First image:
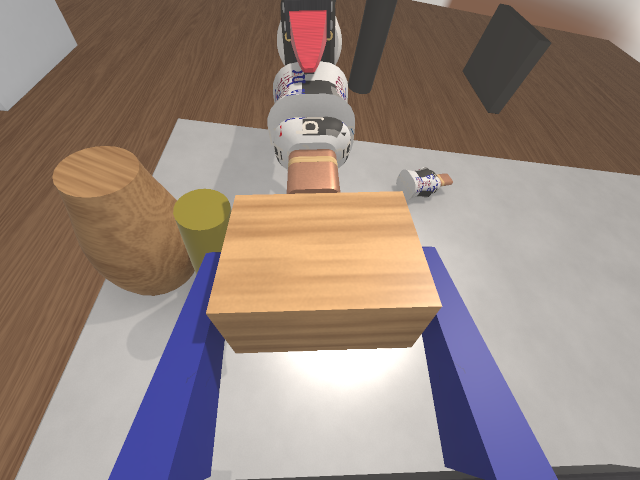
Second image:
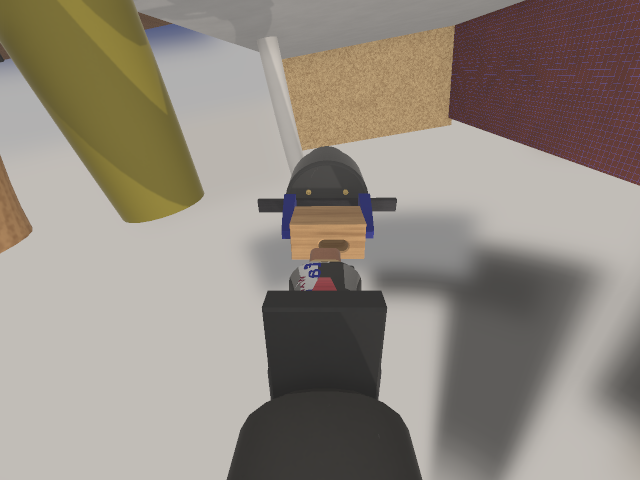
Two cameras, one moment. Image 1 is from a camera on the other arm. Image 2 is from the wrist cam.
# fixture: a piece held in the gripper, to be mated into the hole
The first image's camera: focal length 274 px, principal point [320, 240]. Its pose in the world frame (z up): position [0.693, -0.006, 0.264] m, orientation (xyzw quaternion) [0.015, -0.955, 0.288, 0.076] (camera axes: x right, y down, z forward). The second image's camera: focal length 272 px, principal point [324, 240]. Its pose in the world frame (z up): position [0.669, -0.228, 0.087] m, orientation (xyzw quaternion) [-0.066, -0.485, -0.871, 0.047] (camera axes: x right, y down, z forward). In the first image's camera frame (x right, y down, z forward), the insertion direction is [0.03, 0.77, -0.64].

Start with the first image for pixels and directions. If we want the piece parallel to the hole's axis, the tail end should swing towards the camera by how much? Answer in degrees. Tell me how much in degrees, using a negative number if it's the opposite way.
-2.6
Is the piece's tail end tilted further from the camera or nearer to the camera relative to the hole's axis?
Nearer
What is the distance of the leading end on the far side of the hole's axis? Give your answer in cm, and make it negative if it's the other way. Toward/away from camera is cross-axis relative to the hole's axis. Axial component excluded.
-0.03
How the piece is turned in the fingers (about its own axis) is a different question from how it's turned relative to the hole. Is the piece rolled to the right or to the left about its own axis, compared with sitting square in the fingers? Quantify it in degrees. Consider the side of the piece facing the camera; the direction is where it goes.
0.0°
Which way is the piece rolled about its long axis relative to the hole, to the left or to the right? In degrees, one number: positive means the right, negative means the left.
-0.4
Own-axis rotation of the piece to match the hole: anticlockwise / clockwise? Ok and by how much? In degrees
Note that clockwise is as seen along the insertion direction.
0.4° anticlockwise
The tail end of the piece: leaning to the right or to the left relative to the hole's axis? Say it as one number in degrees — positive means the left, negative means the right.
0.0
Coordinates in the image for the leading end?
[313, 196]
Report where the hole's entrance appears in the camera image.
[330, 216]
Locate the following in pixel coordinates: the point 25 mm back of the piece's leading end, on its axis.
[312, 155]
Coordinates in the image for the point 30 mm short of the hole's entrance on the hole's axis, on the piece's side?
[326, 165]
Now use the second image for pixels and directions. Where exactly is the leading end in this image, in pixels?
[325, 252]
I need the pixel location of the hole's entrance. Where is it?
[333, 245]
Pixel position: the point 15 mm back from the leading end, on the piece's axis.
[325, 265]
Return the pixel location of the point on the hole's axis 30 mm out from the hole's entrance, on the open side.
[334, 267]
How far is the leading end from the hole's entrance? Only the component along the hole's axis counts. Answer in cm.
1.02 cm
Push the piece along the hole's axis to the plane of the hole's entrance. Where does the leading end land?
[325, 246]
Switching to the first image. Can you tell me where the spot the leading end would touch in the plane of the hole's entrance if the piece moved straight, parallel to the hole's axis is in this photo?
[314, 216]
